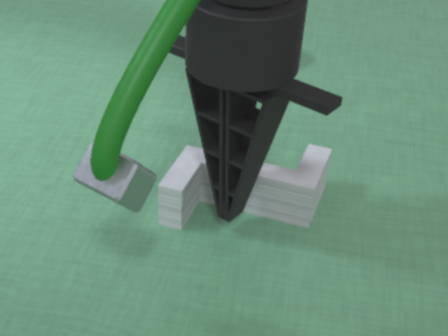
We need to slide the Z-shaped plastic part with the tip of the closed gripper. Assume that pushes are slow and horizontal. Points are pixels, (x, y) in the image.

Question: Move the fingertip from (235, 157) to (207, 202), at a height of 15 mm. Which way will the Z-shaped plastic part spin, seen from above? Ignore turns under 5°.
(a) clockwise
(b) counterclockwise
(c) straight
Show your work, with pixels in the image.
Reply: In the image, it goes mostly down.
The center of mass is at (246, 186).
The push's line passes left of the center of mass.
Pushing down, left of the center of mass, turns it counterclockwise.
Answer: b
